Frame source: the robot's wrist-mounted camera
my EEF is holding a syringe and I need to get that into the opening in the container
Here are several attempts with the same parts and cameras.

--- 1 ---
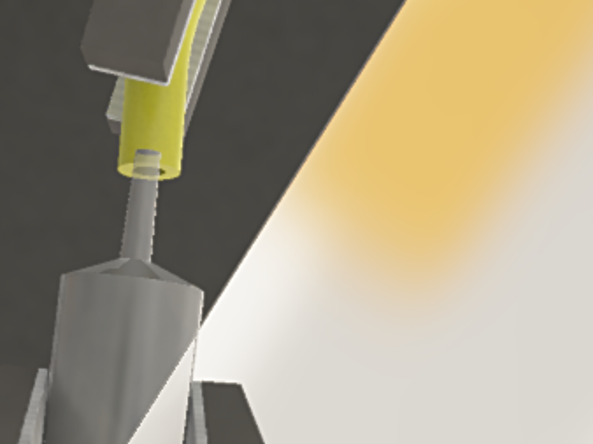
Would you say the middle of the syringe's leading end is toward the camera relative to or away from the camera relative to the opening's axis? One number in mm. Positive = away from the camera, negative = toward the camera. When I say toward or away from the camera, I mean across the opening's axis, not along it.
-10
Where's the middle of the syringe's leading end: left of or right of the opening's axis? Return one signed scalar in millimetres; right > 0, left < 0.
0
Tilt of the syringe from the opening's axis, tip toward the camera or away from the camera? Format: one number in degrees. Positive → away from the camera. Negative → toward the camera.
-3
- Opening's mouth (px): (148, 171)
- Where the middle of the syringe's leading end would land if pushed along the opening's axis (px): (148, 150)

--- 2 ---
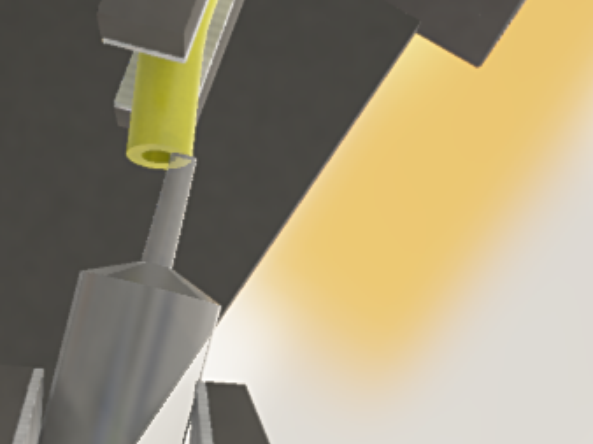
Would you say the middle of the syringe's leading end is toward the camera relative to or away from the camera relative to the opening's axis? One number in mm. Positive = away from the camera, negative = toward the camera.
-6
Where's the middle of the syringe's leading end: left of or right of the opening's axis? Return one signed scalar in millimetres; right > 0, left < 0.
3
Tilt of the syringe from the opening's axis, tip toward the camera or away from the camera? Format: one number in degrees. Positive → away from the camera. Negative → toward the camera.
-12
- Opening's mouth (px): (158, 156)
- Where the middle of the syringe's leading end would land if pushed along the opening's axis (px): (185, 142)

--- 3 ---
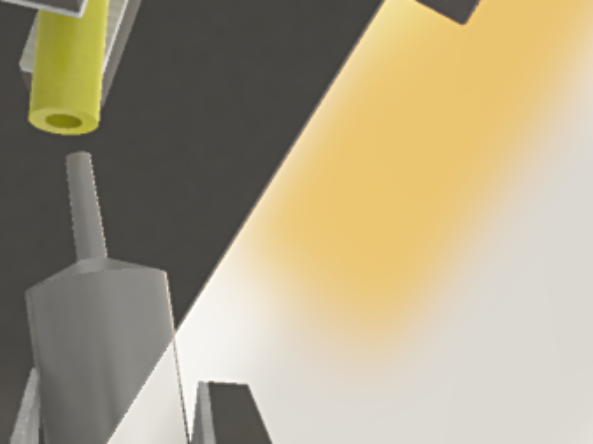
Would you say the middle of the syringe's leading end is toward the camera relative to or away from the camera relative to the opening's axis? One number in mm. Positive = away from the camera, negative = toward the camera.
7
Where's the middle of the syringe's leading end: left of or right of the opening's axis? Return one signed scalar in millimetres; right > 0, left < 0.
2
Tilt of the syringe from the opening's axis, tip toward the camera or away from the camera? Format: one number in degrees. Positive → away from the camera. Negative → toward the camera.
-2
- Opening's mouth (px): (63, 121)
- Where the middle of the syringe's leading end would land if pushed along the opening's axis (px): (78, 144)

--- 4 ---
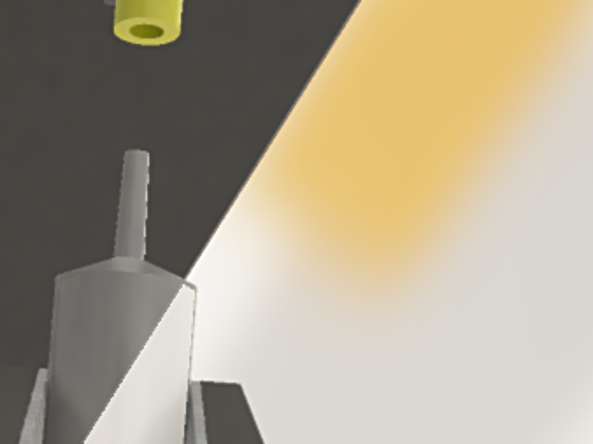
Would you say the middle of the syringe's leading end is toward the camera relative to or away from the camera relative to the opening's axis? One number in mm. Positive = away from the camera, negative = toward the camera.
0
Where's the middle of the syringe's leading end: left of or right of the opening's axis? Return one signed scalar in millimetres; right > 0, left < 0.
0
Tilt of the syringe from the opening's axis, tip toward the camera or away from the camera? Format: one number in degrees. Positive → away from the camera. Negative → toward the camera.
0
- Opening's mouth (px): (146, 31)
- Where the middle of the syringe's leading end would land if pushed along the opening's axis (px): (146, 31)

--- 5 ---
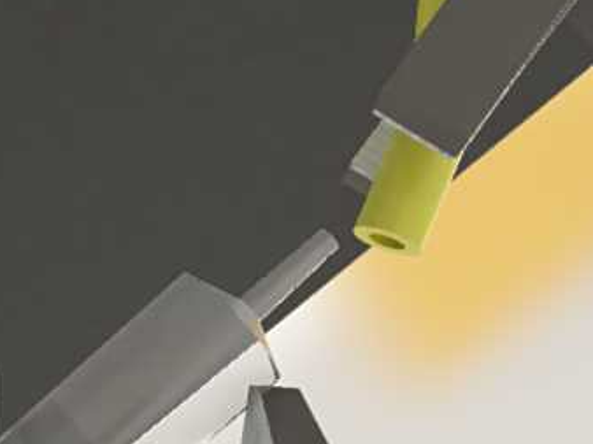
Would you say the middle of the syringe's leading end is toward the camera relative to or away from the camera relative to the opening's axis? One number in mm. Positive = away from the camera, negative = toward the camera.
3
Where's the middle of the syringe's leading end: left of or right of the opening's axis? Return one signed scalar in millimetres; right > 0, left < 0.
-7
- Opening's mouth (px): (386, 241)
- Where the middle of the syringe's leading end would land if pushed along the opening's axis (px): (332, 230)

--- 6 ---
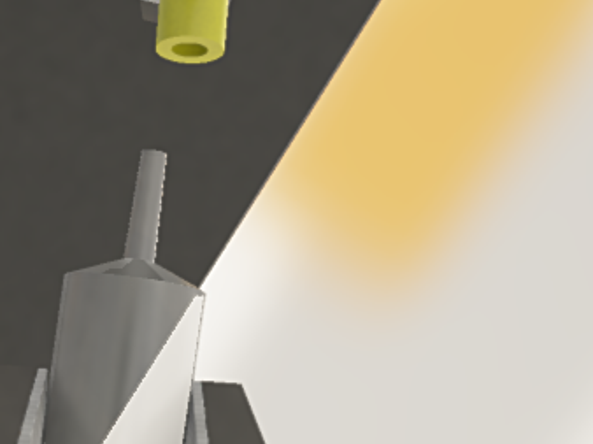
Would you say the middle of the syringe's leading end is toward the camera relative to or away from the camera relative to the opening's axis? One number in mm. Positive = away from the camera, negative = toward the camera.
2
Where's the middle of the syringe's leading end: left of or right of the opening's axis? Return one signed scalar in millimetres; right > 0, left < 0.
-3
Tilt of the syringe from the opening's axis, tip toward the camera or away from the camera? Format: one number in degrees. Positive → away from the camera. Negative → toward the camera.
-3
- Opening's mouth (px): (189, 50)
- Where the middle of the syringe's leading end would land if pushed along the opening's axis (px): (161, 55)
